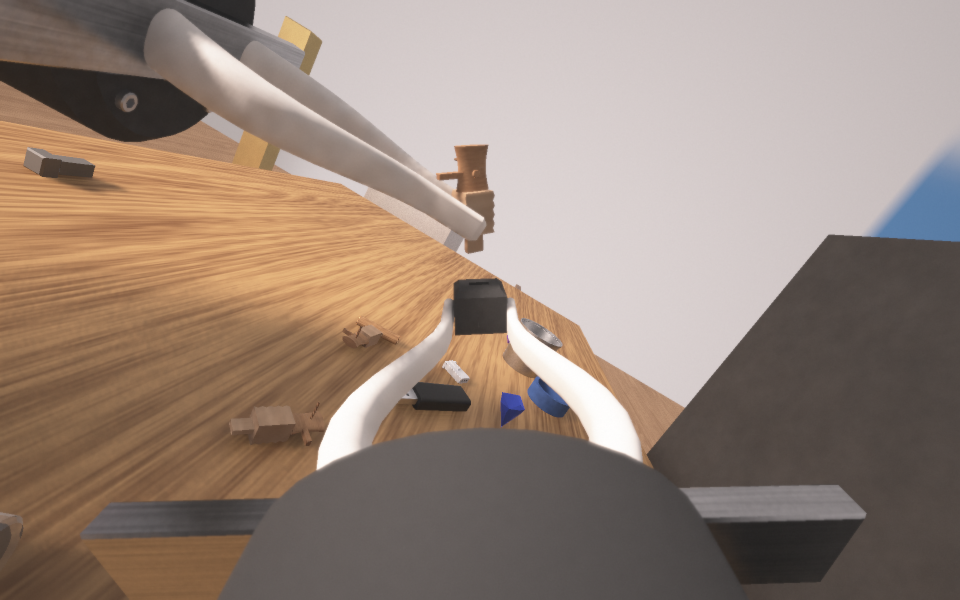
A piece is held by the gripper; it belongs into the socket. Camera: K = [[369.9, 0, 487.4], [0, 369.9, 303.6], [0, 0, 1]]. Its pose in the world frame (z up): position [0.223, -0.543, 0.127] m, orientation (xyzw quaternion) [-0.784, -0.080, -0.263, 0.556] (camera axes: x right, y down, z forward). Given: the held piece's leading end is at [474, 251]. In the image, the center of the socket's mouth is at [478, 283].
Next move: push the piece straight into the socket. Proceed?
Not yet. Tilt the piece's tail end 5° away from the camera, pivoting on its tip. Turn it 27° clockwise, as seen from its tail end. Move the piece 1.4 mm right. Then guide it straight in.
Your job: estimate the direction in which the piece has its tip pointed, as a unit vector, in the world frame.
[0.53, 0.09, -0.85]
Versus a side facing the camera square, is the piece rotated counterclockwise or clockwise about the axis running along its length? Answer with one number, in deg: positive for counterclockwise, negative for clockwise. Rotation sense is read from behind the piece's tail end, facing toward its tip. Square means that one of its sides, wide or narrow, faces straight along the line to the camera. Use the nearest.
+29
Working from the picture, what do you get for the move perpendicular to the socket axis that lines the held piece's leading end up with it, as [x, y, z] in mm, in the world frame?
[1.1, -0.5, 0.7]
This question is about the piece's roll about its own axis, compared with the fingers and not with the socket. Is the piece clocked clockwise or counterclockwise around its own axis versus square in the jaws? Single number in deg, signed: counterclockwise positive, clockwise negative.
+27
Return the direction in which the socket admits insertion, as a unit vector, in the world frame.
[0.52, 0.00, -0.86]
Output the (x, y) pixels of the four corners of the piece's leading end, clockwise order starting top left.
[464, 252], [480, 249], [483, 250], [467, 254]
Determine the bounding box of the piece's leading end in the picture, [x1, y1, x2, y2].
[464, 249, 483, 254]
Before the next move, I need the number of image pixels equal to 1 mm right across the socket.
2.7
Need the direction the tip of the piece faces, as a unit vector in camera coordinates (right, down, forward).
[0.01, 0.89, 0.46]
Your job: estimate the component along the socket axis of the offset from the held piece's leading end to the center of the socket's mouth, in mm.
11.8
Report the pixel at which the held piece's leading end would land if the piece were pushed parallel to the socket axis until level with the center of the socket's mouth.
[474, 283]
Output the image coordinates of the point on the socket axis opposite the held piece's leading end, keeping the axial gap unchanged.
[478, 251]
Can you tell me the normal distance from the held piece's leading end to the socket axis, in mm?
1.4
